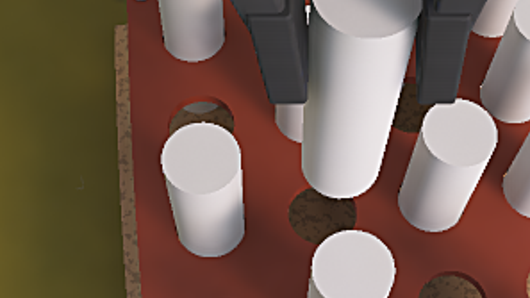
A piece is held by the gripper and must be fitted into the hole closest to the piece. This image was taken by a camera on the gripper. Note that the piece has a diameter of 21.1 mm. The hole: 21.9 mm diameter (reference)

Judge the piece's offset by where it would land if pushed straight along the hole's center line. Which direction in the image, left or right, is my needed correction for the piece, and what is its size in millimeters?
Left, 2.7 mm
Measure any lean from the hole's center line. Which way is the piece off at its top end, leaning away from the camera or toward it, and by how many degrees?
Toward the camera, 3.9°
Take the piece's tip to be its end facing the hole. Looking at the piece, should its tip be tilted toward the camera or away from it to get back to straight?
toward
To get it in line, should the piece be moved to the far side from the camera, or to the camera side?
To the far side from the camera, 3.7 mm.
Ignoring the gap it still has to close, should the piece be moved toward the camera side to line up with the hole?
No
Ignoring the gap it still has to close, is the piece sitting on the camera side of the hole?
Yes
